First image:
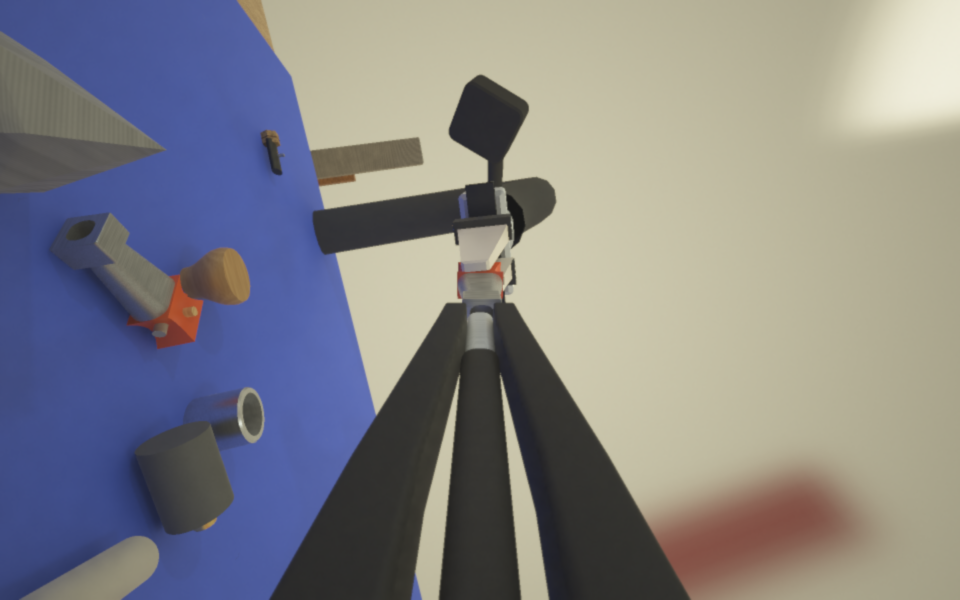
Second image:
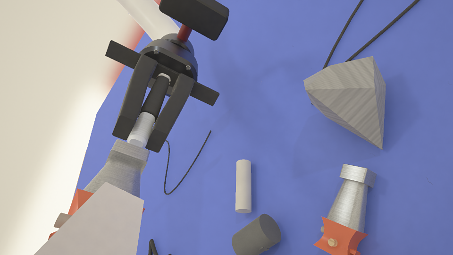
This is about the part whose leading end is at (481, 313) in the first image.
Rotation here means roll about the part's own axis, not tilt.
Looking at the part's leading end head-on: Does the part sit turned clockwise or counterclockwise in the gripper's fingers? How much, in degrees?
clockwise, 7°
